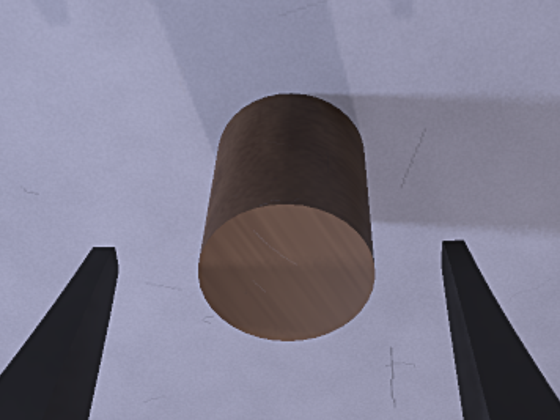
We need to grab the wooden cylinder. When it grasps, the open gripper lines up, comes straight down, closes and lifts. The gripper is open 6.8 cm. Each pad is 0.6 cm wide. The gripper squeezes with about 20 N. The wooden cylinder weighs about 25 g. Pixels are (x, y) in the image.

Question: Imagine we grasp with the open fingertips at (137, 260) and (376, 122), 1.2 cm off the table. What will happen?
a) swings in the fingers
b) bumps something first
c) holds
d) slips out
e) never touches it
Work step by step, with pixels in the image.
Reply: Way in: clear.
The fingers overlap it by 3.2 cm from their tips.
Width at the pads: 3.4 cm
Once gripped, the pads press on it head-on.
Weight: about 25 g
Center of mass: (289, 211), 0.3 cm horizontally from the middle of where it's gripped
The pads can hold that.
Answer: c
